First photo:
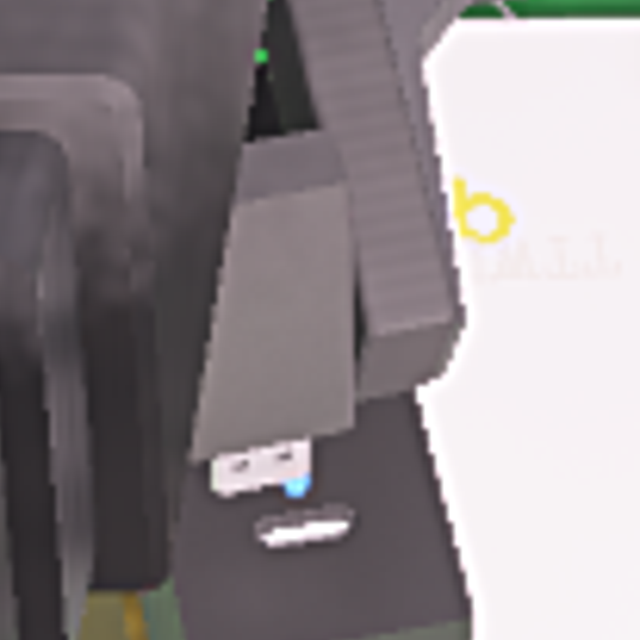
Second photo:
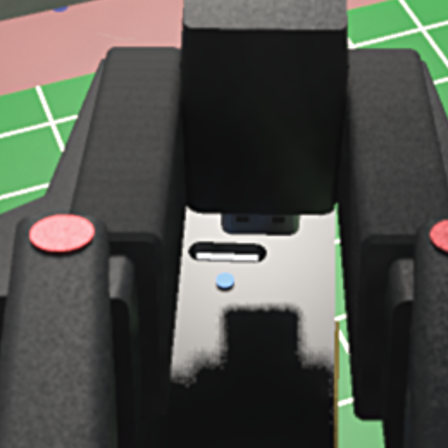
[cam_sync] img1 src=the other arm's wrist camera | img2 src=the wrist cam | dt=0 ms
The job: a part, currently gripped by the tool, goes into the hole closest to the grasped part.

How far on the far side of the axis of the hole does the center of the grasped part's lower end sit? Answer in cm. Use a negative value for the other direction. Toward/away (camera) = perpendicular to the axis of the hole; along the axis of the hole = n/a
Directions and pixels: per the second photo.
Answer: -0.2
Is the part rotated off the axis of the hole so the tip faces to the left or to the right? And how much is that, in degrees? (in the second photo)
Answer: 0°
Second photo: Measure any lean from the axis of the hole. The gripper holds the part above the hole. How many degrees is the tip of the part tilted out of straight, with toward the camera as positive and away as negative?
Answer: -9°
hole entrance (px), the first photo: (305, 526)
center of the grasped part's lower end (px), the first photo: (260, 476)
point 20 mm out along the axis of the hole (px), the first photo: (315, 396)
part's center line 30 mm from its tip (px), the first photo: (254, 222)
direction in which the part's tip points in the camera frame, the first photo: [-0.04, 0.78, 0.63]
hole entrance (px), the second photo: (227, 252)
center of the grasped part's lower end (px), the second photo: (260, 226)
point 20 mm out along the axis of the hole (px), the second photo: (225, 119)
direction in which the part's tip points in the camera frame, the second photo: [0.00, 0.61, 0.80]
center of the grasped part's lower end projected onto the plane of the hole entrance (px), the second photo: (260, 265)
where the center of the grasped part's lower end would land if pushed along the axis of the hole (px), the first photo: (258, 515)
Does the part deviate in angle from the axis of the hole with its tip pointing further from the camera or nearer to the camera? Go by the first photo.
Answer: nearer
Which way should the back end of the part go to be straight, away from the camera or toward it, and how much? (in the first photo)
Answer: Toward the camera, 9 degrees.
